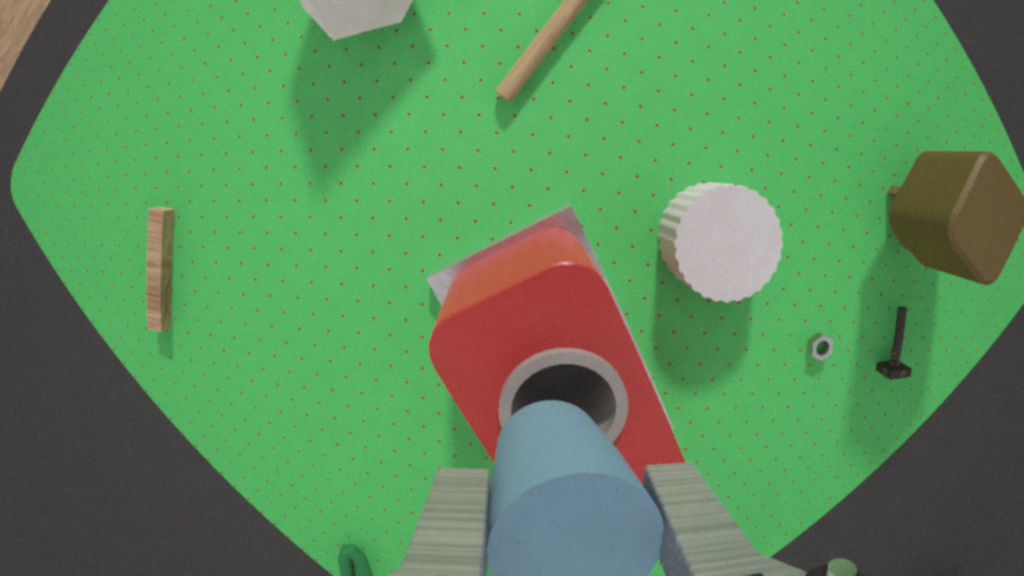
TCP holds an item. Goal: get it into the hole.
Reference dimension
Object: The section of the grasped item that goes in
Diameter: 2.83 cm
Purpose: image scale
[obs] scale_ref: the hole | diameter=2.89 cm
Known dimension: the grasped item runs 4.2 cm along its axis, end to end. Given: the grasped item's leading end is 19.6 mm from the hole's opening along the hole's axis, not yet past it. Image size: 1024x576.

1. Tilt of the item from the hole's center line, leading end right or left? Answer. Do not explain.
Left
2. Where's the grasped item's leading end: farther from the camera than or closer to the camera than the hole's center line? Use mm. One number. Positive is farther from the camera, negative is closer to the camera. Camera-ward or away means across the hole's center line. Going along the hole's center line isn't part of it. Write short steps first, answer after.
Leading end at (548, 448), hole at (564, 411)
Gap along the axis ≈ 19.6 mm
Pushed straight in, it lands at (544, 408)
Its miss has a component of 6.0 px closer to the camera
Scale that way ≈ 3.19 px/mm
Offset = 6.0 / 3.19 = 1.9 mm
Answer: -1.9
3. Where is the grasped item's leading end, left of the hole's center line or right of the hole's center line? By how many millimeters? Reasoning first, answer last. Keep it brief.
Leading end at (548, 448), hole at (564, 411)
Gap along the axis ≈ 19.6 mm
Pushed straight in, it lands at (544, 408)
Its miss has a component of 19.2 px left
Scale that way ≈ 3.7 px/mm
Offset = 19.2 / 3.7 = 5.2 mm
Answer: Left, 5.2 mm
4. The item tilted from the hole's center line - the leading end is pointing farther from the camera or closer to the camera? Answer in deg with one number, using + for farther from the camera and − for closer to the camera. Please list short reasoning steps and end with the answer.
If it were straight, the item would be seen about 34° from end-on
It's seen about 26° from end-on
Its rear end leans 34 - 26 = 8° closer to the camera, so its leading end points farther from the camera
Answer: +8
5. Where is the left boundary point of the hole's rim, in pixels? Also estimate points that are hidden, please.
(511, 419)
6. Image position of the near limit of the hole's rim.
(557, 364)
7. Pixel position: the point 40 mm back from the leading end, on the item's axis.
(575, 544)
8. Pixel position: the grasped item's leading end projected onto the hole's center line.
(571, 451)
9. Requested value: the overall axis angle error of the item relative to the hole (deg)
9 degrees
